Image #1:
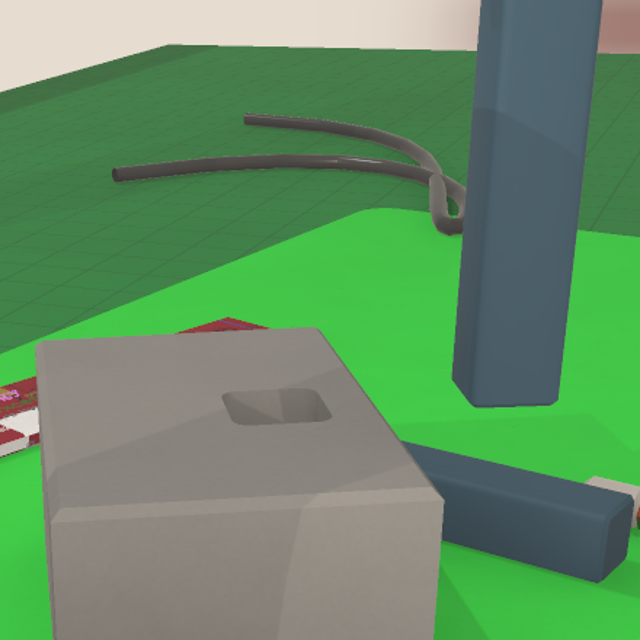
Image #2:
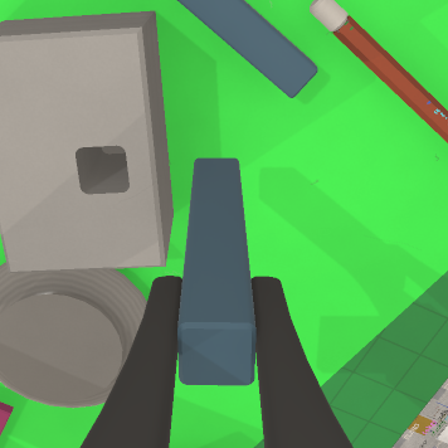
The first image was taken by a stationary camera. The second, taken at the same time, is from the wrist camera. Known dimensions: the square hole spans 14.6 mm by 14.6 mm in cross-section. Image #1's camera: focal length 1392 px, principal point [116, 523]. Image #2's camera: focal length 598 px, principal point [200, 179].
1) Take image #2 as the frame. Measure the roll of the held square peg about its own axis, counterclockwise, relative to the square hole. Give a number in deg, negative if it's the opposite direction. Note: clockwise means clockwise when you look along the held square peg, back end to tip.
-3
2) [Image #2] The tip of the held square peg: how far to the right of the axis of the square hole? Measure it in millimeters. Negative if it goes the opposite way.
+32.3
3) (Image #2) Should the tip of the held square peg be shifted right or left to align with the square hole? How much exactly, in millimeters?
32.3 mm left
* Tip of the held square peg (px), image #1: [503, 393]
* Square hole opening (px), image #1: [275, 406]
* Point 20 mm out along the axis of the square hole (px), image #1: [278, 272]
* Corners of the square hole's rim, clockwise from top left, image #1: [219, 392], [314, 387], [335, 420], [234, 426]
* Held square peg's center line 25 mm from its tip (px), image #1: [519, 222]
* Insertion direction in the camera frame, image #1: [0.03, 0.91, 0.42]
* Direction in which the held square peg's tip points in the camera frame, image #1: [0.03, 0.91, 0.42]
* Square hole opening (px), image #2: [102, 170]
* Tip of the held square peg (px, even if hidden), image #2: [216, 177]
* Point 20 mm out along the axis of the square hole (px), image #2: [89, 198]
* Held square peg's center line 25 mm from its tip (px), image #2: [216, 215]
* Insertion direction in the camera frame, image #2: [0.03, -0.38, 0.93]
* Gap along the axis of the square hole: 1.4 mm
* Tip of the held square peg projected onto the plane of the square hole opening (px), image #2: [216, 176]
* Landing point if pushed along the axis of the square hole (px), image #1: [502, 402]
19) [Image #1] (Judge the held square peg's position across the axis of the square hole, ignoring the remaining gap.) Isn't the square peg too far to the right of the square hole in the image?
Yes
